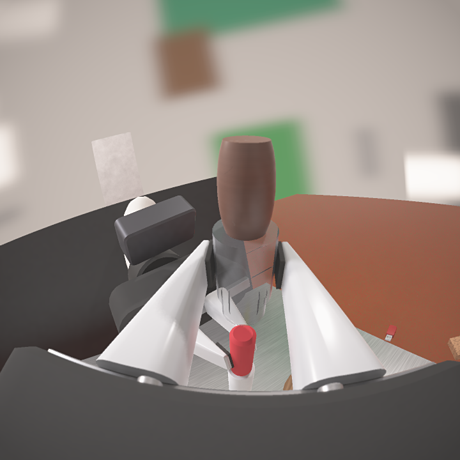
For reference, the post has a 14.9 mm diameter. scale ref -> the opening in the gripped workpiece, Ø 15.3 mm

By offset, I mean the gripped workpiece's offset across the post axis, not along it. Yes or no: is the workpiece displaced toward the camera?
No

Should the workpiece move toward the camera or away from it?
toward
